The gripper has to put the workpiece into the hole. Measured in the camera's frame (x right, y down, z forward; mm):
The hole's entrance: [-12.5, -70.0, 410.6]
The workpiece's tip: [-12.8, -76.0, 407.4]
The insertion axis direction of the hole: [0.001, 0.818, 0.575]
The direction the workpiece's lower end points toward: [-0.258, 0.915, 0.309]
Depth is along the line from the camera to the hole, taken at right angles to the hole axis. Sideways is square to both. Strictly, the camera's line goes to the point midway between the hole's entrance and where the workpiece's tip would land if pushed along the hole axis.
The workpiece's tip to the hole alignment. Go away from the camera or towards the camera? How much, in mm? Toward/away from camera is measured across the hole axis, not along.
towards, 1 mm

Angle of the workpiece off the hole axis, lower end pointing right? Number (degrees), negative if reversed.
-15.5

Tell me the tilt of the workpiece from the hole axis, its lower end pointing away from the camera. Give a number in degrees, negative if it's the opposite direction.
-15.9
